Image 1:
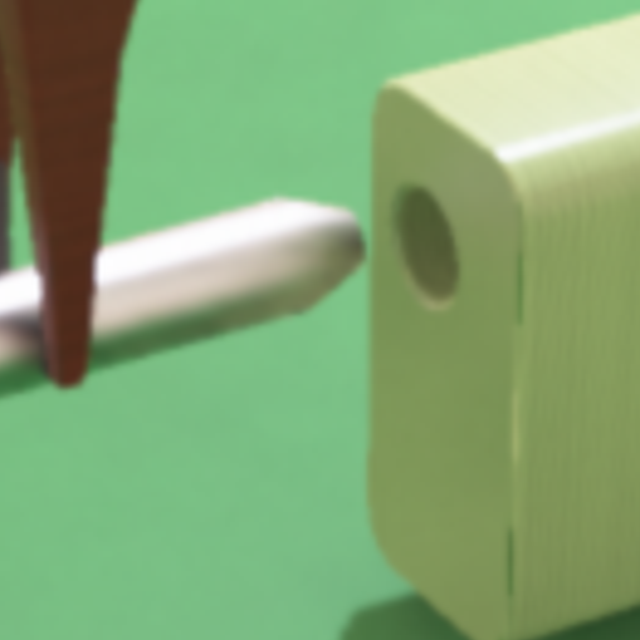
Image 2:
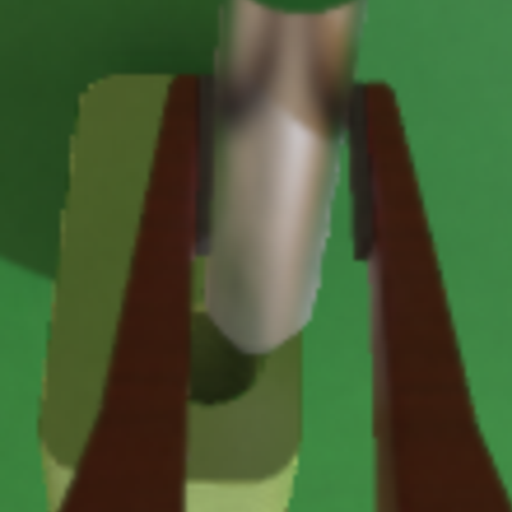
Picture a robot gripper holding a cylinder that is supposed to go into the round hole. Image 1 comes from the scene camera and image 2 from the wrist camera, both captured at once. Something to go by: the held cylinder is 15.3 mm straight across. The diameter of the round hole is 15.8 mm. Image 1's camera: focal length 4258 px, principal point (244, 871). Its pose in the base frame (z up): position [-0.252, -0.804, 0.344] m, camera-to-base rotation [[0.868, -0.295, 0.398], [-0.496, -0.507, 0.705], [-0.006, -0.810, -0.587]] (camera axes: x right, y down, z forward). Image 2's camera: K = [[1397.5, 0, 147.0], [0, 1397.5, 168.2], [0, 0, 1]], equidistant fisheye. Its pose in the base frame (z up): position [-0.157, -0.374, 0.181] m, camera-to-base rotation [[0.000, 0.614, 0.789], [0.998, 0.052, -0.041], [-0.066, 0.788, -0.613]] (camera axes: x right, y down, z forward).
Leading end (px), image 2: (255, 330)
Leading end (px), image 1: (350, 239)
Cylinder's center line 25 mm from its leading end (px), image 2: (267, 227)
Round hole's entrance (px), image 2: (206, 353)
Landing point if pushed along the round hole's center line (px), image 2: (251, 356)
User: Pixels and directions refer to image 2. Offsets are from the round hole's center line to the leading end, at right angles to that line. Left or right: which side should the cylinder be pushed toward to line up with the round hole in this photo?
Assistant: left
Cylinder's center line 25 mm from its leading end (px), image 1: (188, 284)
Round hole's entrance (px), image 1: (423, 246)
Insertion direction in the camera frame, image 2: [0.00, 0.61, 0.79]
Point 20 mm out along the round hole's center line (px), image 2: (211, 278)
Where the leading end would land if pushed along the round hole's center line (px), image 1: (397, 226)
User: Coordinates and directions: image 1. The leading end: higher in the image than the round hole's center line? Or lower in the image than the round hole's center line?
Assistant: Higher
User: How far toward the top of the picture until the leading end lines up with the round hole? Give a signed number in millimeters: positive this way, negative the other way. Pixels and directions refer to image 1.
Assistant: -3.5
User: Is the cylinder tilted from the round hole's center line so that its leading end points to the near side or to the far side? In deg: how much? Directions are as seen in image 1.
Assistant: 0°
